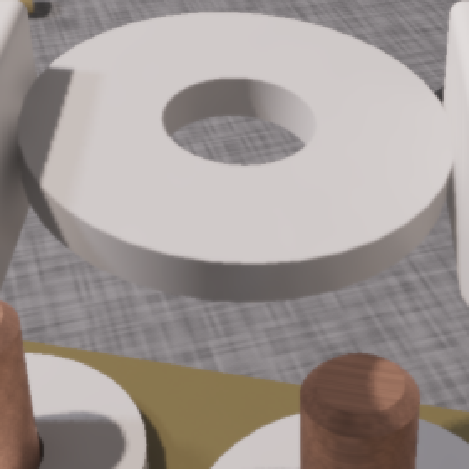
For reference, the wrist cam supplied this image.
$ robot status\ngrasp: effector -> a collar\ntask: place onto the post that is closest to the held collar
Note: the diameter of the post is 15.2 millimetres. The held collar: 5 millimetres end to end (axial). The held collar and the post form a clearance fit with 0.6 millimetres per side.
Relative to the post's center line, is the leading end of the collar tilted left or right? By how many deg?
5° left
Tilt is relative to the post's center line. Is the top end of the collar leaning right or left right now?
Right
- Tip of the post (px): (360, 382)
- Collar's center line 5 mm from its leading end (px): (239, 120)
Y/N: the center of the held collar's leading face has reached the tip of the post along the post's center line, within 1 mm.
No
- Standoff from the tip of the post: 34.3 mm
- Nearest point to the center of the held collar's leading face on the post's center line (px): (367, 147)
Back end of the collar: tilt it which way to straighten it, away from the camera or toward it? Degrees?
Away from the camera, 5°
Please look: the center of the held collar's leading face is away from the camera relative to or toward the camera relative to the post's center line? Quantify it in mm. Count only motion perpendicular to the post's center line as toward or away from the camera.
2.1 mm toward
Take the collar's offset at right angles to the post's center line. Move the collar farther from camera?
Yes
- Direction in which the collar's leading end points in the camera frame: [-0.09, 0.82, 0.57]
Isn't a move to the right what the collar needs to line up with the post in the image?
Yes
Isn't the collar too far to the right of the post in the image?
No
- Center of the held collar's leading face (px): (237, 158)
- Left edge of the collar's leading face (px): (24, 144)
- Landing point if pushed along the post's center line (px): (245, 394)
